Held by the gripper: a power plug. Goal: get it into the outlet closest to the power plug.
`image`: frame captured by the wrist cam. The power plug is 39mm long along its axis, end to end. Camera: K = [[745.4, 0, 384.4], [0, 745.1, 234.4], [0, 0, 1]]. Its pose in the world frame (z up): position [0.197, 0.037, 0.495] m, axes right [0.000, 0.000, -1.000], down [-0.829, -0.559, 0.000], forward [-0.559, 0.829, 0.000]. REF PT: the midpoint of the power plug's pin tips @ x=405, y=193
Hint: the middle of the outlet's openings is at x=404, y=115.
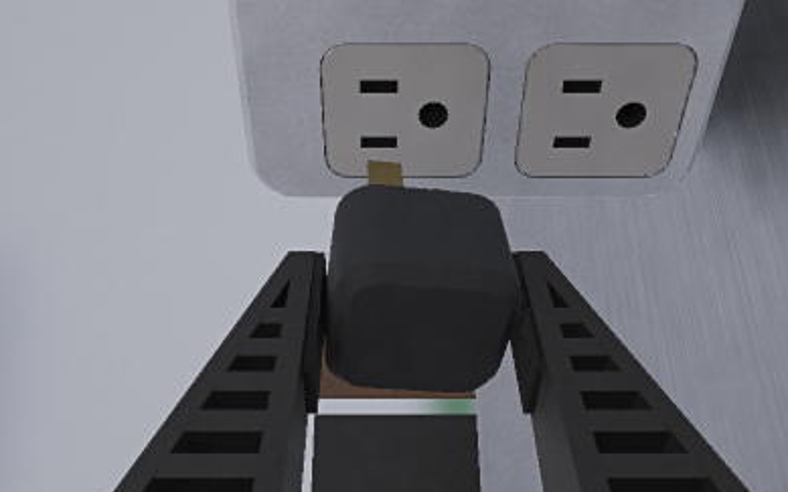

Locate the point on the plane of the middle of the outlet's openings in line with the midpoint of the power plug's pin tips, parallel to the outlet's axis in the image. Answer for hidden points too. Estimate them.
x=403, y=150

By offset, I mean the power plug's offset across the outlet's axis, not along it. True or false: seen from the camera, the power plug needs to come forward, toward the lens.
True

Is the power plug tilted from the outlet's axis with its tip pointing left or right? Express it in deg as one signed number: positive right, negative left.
-3

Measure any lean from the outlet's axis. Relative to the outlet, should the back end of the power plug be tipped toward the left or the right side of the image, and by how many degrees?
Toward the left side, 3 degrees

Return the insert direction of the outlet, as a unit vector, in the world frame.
[0.08, 1.00, 0.00]

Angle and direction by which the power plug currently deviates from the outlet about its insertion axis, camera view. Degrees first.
8° clockwise

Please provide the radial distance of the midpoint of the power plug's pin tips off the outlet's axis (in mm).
8.4

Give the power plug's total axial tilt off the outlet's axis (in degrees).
3
